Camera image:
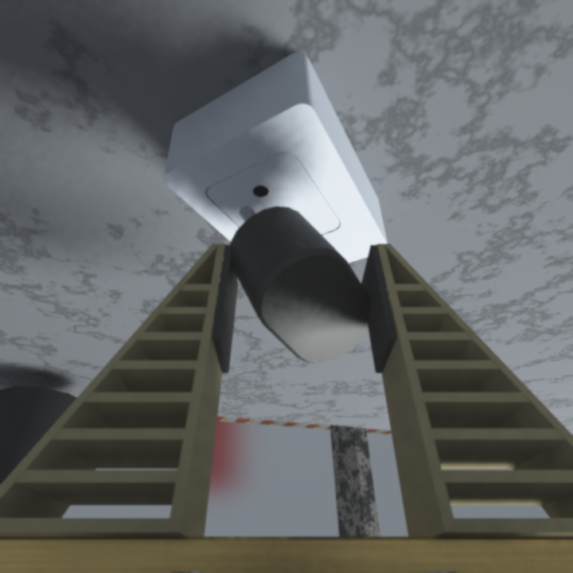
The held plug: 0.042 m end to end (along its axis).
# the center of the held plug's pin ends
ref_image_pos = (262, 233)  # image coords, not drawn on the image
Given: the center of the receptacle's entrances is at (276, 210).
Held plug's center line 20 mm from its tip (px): (286, 265)
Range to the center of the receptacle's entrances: 12.2 cm
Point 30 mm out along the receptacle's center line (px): (278, 292)
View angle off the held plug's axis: 33°
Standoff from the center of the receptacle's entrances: 6.7 mm
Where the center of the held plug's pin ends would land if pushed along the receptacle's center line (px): (262, 217)
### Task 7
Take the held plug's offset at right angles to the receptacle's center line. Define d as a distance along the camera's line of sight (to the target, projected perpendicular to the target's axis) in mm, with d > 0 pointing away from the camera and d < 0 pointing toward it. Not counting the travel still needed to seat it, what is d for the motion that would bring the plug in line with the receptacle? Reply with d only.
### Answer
-3.2
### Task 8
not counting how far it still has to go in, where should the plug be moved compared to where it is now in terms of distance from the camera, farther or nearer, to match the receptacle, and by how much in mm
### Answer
nearer, 3.2 mm
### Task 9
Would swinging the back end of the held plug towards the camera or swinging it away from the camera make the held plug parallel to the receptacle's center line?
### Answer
Away
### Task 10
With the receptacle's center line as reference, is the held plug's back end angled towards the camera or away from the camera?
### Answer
Towards
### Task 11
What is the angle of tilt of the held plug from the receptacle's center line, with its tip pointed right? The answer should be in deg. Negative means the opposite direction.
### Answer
-20
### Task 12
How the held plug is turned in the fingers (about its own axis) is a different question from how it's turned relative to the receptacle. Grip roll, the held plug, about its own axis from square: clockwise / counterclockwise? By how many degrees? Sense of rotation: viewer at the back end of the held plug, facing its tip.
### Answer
32° counterclockwise
